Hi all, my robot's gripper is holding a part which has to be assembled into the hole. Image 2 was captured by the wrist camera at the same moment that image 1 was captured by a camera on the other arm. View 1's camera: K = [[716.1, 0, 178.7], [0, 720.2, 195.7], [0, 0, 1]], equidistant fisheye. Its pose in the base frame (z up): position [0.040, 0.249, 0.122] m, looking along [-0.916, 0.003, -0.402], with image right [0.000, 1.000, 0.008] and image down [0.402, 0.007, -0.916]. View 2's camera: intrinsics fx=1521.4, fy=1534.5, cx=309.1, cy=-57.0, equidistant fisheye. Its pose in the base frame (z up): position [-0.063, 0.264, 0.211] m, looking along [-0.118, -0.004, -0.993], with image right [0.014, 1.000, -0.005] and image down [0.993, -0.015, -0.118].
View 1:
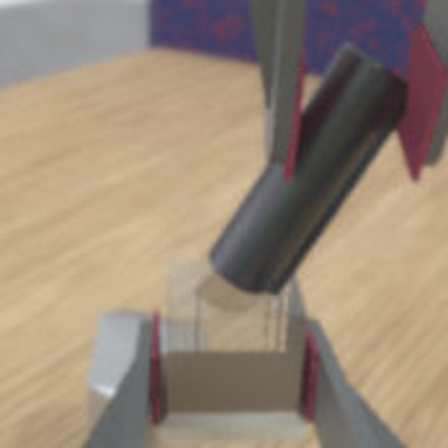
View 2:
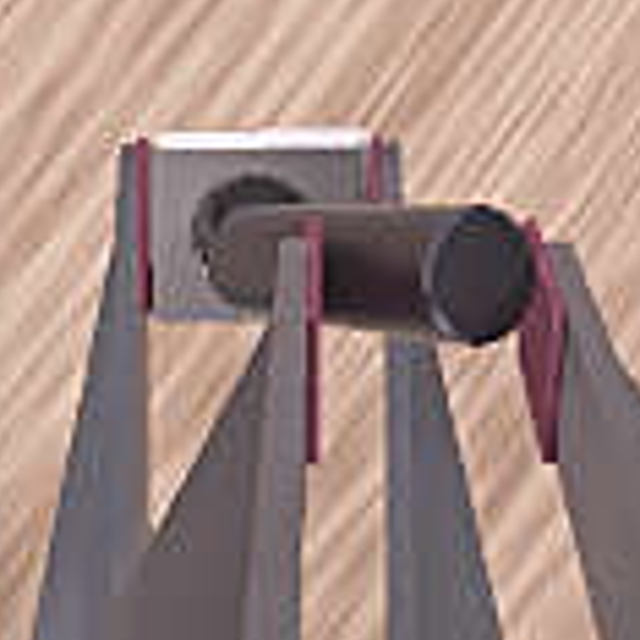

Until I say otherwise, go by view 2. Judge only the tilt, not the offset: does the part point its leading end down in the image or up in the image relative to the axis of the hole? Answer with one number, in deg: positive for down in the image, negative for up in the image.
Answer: 2
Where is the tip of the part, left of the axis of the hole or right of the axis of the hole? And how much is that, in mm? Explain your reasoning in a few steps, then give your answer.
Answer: Leading end at [254, 260], hole at [255, 235]
Gap along the axis ≈ 3.4 mm
Pushed straight in, it lands at [255, 256]
Its miss has a component of 0.6 px right
Scale that way ≈ 10.51 px/mm
Offset = 0.6 / 10.51 = 0.1 mm
Answer: Right, 0.1 mm
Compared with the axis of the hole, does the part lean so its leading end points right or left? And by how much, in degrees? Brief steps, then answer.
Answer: Leading end at [254, 260]
30 mm back along its center line: [437, 273]
If it were straight, that would be at [233, 296]
The difference has a component of 204.2 px right
At about 13.43 px/mm, that's 204.2 / 13.43 = 15.2 mm
Its back end leans asin(15.2 / 30) = 30° that way, so its leading end points left
Answer: Left, 30°
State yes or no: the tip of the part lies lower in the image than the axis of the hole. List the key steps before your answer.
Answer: Leading end at [254, 260], hole at [255, 235]
Gap along the axis ≈ 3.4 mm
Pushed straight in, it lands at [255, 256]
Its miss has a component of 21.7 px down in the image
Scale that way ≈ 10.52 px/mm
Offset = 21.7 / 10.52 = 2.1 mm
Answer: Yes
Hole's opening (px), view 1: [234, 286]
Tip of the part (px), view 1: [236, 274]
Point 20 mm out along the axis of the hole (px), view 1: [238, 161]
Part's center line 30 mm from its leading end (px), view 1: [353, 100]
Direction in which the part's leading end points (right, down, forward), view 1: [-0.51, 0.80, 0.31]
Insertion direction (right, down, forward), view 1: [0.00, 0.92, 0.40]
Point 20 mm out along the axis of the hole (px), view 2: [243, 252]
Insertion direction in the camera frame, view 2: [0.01, 0.12, 0.99]
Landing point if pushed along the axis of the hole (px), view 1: [235, 293]
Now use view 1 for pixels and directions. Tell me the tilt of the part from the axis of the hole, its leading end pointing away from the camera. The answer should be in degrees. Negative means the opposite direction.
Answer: -5
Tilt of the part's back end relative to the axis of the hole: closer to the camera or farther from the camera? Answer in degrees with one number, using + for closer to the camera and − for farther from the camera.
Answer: -5
